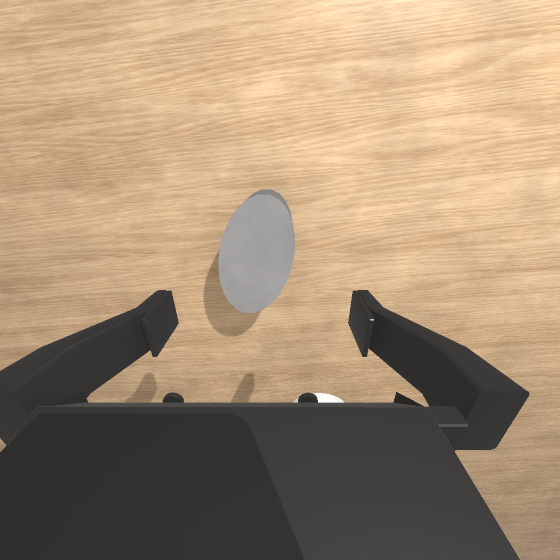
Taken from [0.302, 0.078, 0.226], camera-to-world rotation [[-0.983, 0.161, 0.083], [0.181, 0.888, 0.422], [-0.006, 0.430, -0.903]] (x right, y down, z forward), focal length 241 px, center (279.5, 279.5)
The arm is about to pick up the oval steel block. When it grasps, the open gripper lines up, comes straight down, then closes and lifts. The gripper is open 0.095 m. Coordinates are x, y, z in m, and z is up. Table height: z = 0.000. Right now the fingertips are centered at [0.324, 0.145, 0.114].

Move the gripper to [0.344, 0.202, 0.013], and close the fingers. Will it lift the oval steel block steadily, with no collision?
No

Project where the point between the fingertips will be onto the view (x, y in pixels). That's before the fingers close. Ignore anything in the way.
[262, 304]

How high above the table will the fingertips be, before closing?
0.013 m

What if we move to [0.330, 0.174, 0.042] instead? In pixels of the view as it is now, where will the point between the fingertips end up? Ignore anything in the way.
[269, 291]

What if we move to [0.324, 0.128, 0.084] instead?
[260, 258]

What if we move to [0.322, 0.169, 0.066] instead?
[276, 299]

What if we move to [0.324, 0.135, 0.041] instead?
[266, 248]
